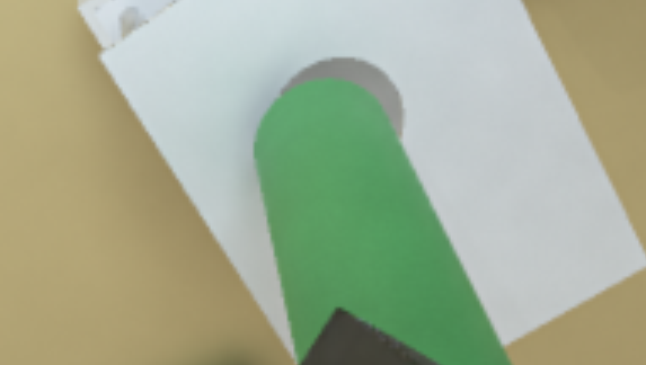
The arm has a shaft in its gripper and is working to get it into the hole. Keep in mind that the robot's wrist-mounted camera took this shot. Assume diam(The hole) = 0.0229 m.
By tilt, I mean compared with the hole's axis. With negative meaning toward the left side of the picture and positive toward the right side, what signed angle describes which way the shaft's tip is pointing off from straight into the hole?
+2.5°
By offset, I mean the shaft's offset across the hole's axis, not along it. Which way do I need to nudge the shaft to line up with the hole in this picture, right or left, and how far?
Right, 3.0 mm
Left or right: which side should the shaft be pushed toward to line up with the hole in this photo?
right
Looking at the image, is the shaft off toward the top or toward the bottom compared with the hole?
It's off toward the bottom of the image.
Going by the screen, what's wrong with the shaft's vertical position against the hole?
It's low
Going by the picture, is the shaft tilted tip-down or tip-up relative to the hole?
tip-up
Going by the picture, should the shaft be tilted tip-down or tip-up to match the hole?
tip-down
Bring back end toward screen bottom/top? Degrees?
Toward screen top, 6.7°
